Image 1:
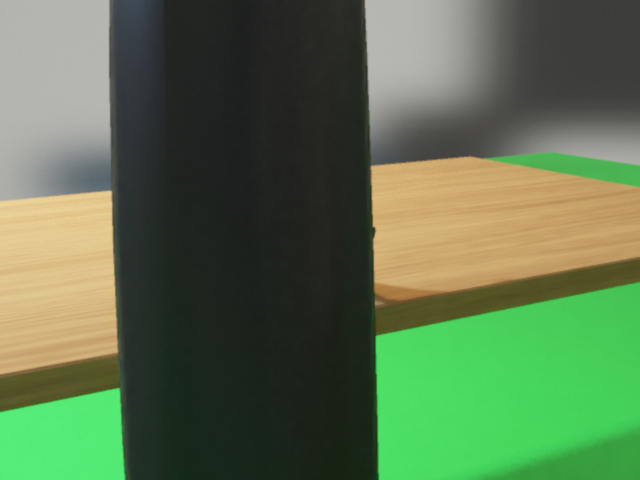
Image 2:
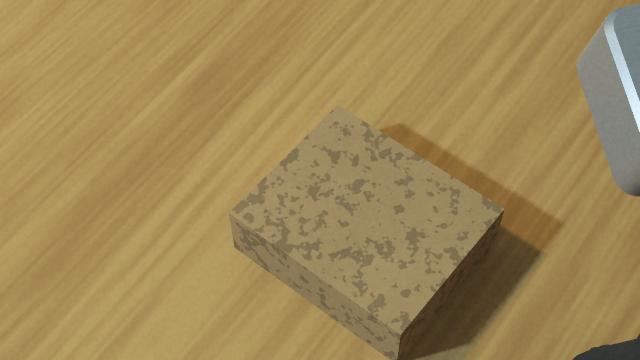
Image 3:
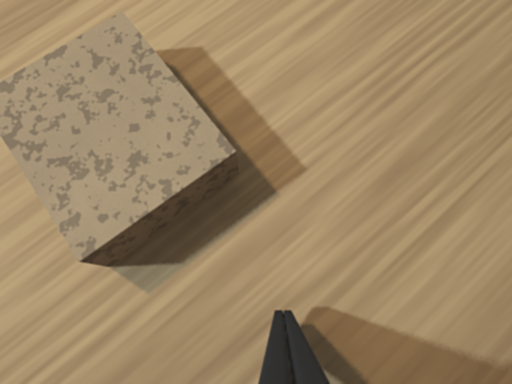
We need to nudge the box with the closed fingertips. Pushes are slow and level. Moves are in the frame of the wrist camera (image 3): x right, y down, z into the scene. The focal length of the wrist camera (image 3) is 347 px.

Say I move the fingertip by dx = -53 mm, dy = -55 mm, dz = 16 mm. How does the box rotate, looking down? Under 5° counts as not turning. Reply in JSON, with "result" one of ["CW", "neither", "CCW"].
{"result": "neither"}

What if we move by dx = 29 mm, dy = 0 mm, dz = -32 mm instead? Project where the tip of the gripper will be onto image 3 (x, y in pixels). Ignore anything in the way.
(403, 377)
